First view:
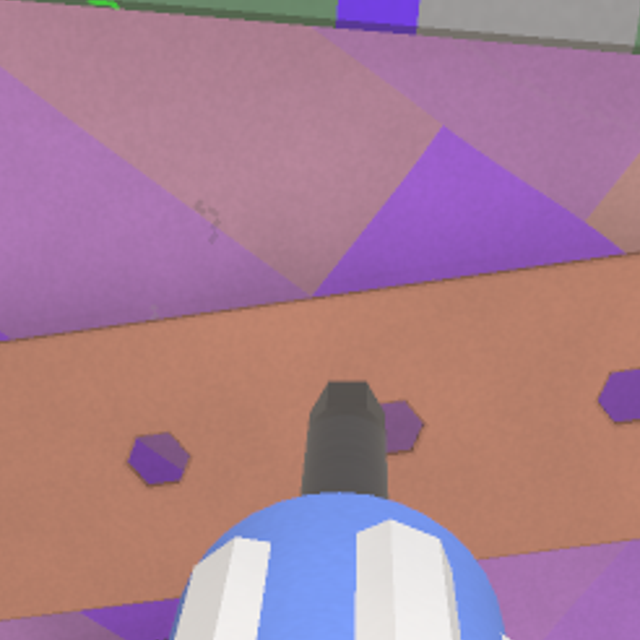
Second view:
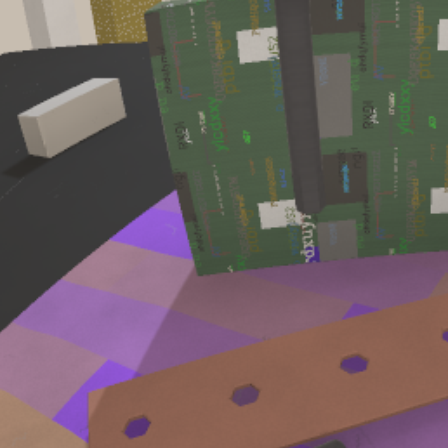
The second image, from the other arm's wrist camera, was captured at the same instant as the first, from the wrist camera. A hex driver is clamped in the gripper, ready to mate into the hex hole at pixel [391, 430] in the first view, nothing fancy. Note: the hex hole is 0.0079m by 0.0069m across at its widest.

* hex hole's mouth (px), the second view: [353, 362]
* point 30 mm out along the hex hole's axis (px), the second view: [346, 265]
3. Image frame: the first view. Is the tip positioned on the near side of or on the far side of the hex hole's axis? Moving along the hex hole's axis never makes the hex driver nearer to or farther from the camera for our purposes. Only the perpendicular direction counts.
near side
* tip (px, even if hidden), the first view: [347, 411]
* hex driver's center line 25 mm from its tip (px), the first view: [344, 496]
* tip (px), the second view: [311, 209]
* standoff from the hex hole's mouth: 36 mm
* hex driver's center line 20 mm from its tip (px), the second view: [302, 129]
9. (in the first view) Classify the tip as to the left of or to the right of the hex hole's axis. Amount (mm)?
left, 5 mm
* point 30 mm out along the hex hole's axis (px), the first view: [399, 540]
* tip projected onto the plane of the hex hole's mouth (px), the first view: [346, 296]
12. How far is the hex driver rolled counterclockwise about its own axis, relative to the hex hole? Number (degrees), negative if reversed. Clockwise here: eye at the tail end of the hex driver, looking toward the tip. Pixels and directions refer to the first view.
-9
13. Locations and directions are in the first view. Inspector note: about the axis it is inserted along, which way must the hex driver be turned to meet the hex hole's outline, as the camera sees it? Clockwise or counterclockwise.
counterclockwise
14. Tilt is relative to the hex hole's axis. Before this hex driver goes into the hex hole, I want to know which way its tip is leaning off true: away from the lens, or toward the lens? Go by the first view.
Away from the lens
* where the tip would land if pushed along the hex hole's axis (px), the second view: [323, 323]
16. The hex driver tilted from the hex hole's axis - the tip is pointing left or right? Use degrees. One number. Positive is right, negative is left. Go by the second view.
+1
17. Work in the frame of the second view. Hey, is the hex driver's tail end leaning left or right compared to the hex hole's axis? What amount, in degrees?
left, 1°
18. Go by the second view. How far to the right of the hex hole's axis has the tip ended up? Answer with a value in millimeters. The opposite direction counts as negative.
-7
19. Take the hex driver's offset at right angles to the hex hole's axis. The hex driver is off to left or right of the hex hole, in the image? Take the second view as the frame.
Left
